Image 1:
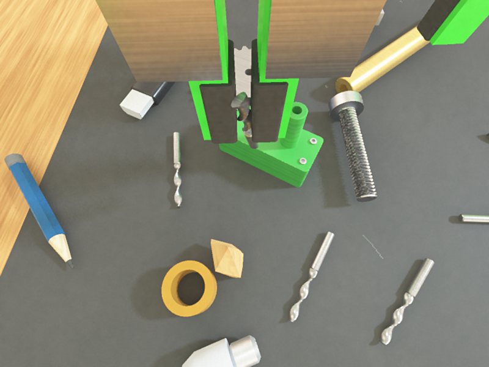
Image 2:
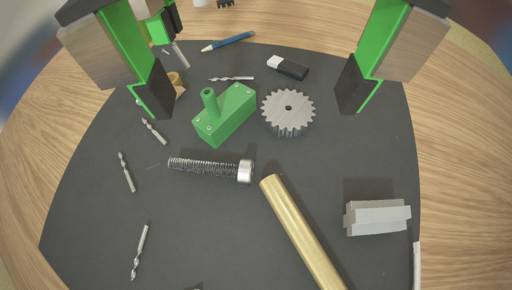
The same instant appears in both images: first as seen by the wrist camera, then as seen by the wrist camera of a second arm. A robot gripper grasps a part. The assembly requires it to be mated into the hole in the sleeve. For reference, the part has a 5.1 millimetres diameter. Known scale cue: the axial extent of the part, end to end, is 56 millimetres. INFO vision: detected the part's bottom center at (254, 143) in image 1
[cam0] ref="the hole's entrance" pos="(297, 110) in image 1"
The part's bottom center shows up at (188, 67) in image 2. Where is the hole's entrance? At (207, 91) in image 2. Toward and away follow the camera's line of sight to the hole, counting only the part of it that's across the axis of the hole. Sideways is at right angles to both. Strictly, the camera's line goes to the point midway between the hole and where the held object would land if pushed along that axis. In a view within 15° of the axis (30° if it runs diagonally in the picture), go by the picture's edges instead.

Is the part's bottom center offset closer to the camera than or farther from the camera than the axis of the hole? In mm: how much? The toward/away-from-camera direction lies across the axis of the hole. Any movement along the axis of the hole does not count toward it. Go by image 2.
farther, 32.1 mm

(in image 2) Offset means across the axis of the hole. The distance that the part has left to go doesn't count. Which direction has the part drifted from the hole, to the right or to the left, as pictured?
It has drifted to the left.

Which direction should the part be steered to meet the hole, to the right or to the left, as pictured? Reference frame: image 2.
It should be steered to the right.

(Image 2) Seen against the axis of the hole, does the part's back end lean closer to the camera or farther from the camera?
farther
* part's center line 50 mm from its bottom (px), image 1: (241, 107)
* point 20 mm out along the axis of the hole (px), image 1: (304, 81)
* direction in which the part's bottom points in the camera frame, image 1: [0.11, 0.06, 0.99]
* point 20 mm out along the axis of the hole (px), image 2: (200, 72)
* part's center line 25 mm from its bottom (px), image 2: (173, 44)
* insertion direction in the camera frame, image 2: [0.06, 0.50, 0.87]
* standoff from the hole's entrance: 6.9 mm
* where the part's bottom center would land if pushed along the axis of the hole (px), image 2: (190, 73)
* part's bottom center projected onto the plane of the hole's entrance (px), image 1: (254, 151)
